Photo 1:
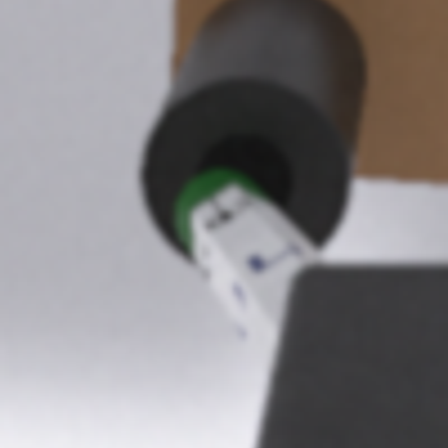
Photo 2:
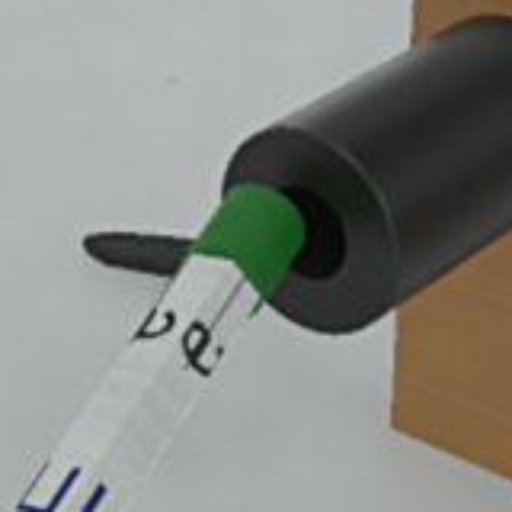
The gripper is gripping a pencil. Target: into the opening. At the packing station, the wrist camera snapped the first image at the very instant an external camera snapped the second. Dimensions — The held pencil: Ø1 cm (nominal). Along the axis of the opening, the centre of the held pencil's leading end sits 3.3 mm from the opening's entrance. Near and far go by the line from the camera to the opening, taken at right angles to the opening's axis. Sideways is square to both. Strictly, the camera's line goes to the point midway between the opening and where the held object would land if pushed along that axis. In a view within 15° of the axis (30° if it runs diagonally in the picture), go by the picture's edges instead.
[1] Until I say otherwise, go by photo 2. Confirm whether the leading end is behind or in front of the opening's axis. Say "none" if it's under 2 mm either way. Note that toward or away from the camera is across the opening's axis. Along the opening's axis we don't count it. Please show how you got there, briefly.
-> Photo 2: leading end at (266, 215), opening at (305, 233)
Photo 1: leading end at (218, 213), opening at (245, 180)
Let g be the gap along the axis, d the offset away from photo 2's camera, and s the offset downward in photo 2
s ≈ -3.9 mm
In photo 2 it looks 2.6 mm out along the axis: 0.69 g + 0.72 d + 0.01 s = 2.6
In photo 1 it looks -1.9 mm across the axis (right is positive): 0.82 d + 0.57 s = -1.9
Solving: g = 3.4 mm, d = 0.4 mm
Answer: none
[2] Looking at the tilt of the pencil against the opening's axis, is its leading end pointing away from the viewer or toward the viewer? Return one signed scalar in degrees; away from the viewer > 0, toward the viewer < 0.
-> 0
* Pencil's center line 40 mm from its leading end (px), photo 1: (272, 281)
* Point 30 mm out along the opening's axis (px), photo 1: (214, 285)
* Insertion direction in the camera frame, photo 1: [0.04, -0.19, 0.98]
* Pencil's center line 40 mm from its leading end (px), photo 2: (103, 461)
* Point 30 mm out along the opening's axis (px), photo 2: (132, 339)
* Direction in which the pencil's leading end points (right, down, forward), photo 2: [0.45, -0.55, 0.71]
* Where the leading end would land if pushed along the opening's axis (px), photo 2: (284, 204)
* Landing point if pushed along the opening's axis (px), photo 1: (222, 202)
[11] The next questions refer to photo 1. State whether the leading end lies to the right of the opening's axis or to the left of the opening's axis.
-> Left
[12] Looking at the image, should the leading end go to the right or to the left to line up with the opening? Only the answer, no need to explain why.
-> Right
